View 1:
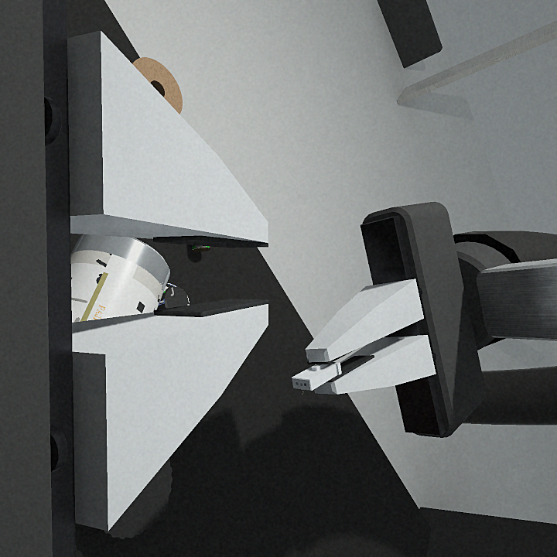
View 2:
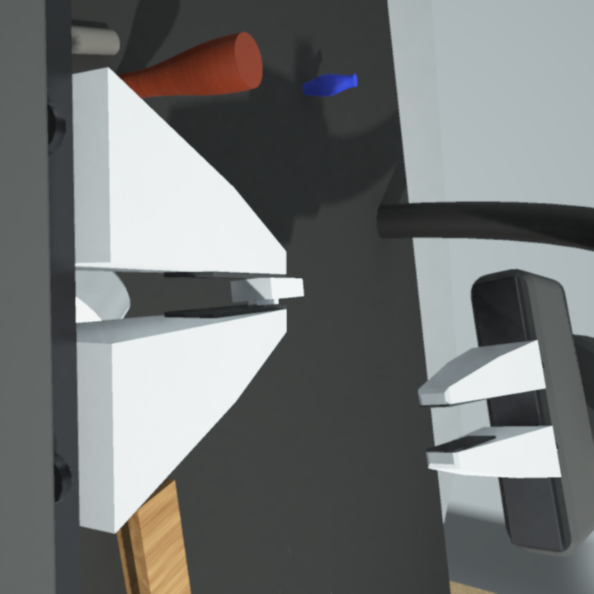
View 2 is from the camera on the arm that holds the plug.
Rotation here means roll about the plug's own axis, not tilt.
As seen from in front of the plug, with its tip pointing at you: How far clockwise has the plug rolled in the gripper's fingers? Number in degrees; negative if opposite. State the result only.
+6

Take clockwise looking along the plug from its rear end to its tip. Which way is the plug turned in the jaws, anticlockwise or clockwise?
anticlockwise

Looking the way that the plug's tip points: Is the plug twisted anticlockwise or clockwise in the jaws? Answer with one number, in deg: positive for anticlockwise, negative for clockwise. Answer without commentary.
+6

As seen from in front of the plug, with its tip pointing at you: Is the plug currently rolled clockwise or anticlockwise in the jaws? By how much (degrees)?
6 degrees clockwise
